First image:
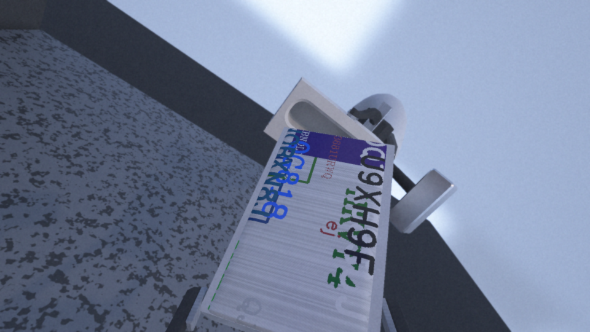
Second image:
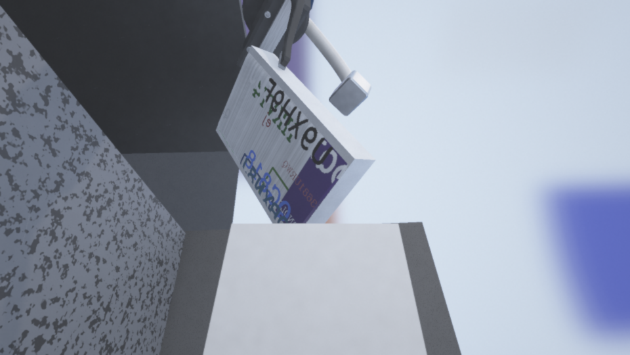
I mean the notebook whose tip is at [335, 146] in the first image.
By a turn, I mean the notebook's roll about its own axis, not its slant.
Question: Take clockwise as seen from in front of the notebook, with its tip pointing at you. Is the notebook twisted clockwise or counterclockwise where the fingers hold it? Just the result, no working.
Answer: Clockwise
